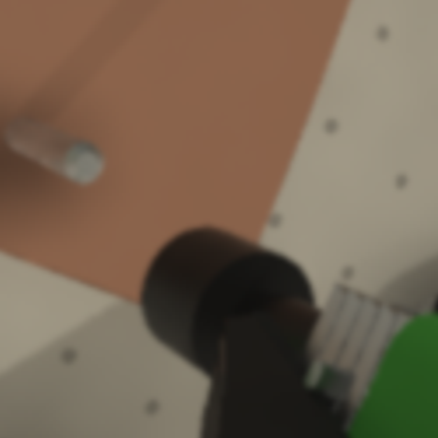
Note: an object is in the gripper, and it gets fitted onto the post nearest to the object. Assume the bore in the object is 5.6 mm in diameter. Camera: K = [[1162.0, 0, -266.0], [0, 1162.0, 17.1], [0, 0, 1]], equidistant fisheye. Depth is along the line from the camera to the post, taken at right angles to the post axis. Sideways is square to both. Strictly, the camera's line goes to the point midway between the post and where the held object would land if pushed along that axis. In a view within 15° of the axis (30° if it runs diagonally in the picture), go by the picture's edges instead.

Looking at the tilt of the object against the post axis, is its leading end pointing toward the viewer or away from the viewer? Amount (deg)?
toward, 2°

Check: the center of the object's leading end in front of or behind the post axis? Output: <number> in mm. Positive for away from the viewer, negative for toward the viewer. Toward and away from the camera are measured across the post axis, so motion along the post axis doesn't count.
7

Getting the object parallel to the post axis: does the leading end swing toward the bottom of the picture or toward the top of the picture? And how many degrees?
up, 1°
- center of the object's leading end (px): (198, 289)
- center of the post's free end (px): (87, 164)
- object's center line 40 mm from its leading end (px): (422, 416)
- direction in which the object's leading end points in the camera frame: [-0.05, -0.02, 1.00]
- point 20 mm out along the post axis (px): (144, 190)
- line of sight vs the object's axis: 30°
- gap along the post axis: 29 mm
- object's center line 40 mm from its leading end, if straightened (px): (408, 418)
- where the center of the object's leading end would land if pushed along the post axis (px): (108, 234)
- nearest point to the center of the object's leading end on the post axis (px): (174, 204)
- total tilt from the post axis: 2°
